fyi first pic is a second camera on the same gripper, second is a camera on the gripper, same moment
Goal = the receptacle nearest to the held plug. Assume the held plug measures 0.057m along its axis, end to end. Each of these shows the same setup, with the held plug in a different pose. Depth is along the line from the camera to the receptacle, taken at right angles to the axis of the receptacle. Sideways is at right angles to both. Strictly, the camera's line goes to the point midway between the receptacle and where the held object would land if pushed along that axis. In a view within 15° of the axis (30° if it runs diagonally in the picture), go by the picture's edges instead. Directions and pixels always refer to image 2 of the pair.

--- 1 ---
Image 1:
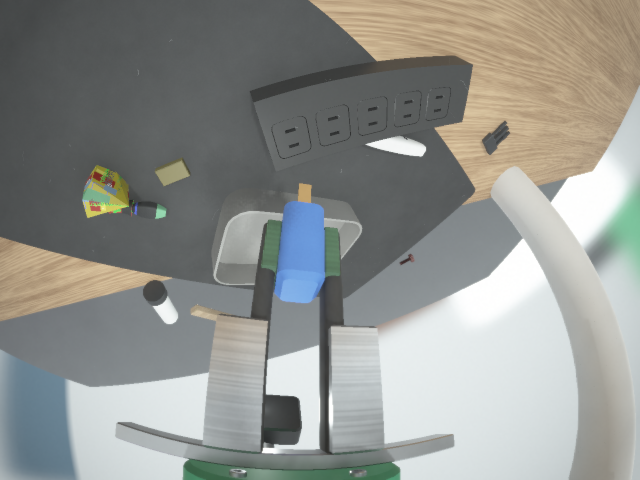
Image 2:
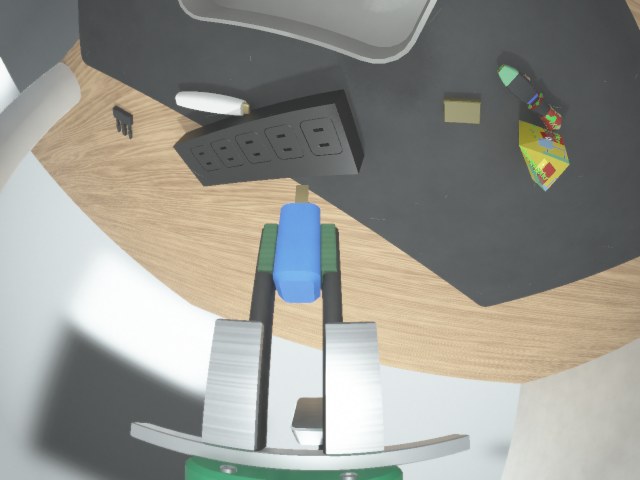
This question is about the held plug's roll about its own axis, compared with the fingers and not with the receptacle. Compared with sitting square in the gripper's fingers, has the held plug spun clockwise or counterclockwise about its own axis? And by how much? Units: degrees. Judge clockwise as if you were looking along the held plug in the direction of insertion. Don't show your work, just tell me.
0°
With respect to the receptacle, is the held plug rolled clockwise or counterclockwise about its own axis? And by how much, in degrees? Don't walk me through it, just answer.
20° clockwise
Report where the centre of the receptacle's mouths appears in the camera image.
[321, 137]
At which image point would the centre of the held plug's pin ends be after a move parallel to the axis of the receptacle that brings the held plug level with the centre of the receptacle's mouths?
[332, 136]

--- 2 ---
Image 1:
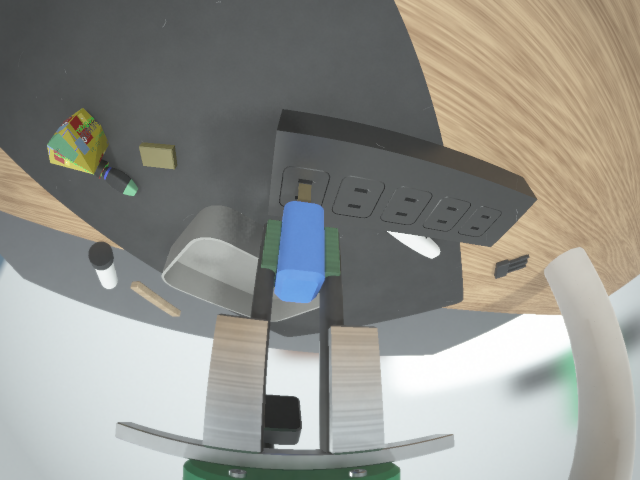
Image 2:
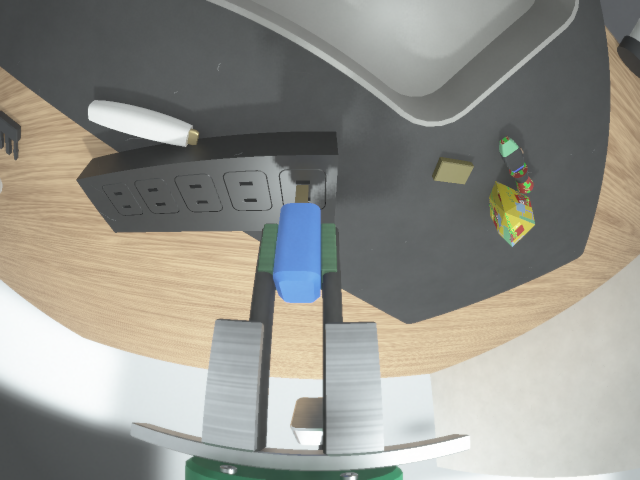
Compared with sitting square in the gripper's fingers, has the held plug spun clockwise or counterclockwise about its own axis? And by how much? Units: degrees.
0°
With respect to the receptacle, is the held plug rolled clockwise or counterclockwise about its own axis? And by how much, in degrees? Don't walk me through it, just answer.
0°
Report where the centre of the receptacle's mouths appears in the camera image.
[303, 191]
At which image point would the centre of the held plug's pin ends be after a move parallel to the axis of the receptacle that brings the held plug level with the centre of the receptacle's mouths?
[303, 191]
